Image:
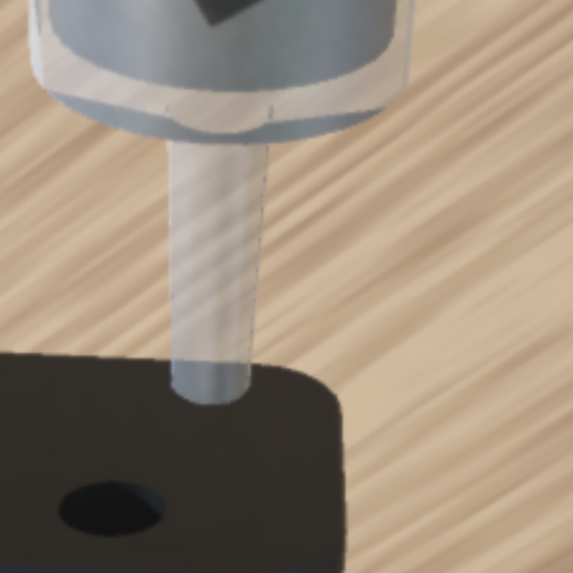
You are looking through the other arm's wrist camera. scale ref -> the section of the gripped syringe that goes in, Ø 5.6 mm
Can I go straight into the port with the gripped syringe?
Not yet. Tilt the gripped syringe's rear end 10° farther from the camera, pivoting on its leading end. Move the gripped syringe 5.5 mm left. Then guide it straight in.
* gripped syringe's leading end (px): x=210, y=381
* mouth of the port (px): x=112, y=508
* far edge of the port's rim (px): x=114, y=481
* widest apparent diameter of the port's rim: 108 px
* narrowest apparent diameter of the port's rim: 55 px
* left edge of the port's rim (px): x=58, y=507
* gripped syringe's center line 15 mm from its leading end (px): x=218, y=151
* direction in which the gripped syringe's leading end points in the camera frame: [-0.06, 0.89, 0.46]
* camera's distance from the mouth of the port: 10.0 cm
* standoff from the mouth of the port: 8.0 mm
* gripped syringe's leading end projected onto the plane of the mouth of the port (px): x=206, y=504
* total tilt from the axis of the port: 10°
